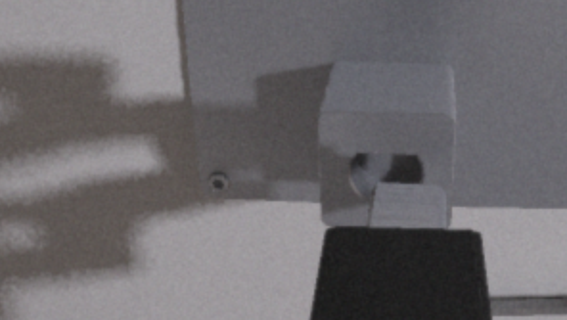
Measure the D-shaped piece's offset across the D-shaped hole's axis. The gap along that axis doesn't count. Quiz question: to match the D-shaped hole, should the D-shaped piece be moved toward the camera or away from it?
Away from it
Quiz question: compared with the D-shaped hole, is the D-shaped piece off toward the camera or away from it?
Toward it
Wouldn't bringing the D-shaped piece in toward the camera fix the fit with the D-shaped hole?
No
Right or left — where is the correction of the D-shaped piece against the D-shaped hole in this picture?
Left
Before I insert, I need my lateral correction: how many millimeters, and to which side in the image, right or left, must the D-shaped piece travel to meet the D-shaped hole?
5 mm, left
